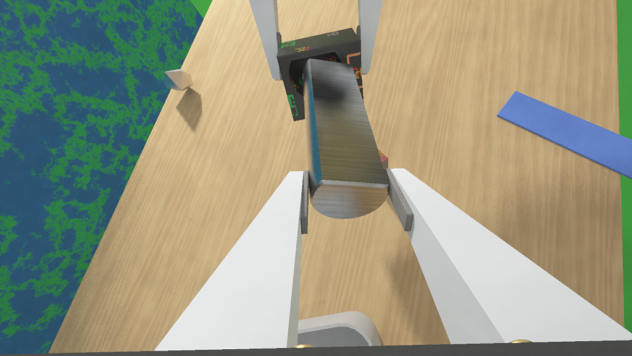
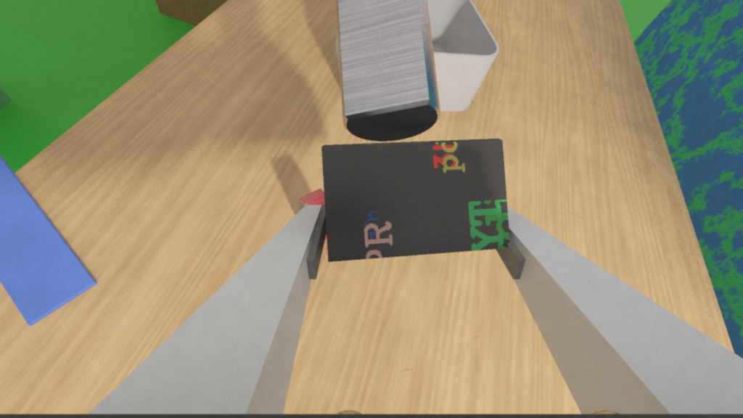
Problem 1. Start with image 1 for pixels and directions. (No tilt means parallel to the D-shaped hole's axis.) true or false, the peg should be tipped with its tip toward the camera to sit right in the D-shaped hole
false

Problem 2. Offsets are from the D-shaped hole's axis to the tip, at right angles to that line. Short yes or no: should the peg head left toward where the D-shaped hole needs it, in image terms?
Yes

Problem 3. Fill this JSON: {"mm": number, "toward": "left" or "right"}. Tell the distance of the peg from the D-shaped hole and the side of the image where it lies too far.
{"mm": 8.5, "toward": "right"}

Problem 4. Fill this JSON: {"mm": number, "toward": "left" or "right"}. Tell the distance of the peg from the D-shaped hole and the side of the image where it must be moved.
{"mm": 8.5, "toward": "left"}

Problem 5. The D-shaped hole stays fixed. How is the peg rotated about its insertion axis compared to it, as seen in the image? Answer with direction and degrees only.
clockwise 20 degrees

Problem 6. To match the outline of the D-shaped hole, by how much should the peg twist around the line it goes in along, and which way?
Anticlockwise, 20°.

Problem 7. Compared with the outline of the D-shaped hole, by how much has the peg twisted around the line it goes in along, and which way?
Clockwise, 20°.

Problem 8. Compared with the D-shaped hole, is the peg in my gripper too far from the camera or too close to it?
It's too close to the camera.
